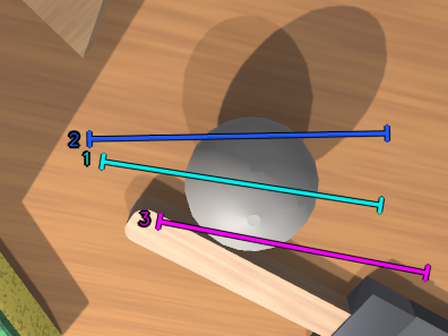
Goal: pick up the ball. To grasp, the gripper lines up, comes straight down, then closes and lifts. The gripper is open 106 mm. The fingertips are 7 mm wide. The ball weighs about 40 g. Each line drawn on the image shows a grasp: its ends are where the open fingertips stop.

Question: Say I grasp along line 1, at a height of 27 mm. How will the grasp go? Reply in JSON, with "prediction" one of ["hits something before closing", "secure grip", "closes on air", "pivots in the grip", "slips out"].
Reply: {"prediction": "secure grip"}
